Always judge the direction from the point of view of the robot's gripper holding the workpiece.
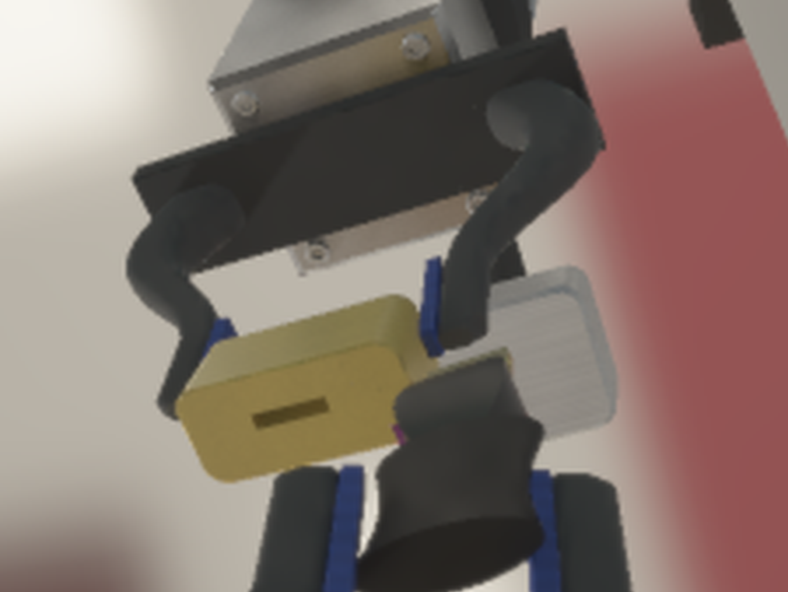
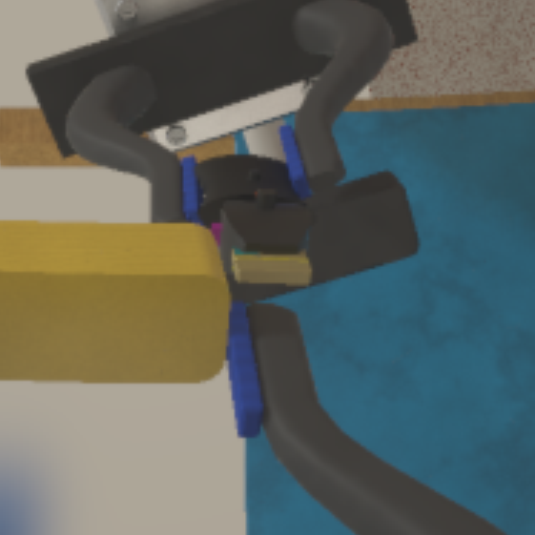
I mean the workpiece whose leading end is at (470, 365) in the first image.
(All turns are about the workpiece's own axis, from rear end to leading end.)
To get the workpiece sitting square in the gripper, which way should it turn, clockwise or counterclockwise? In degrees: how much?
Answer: 23.5° clockwise
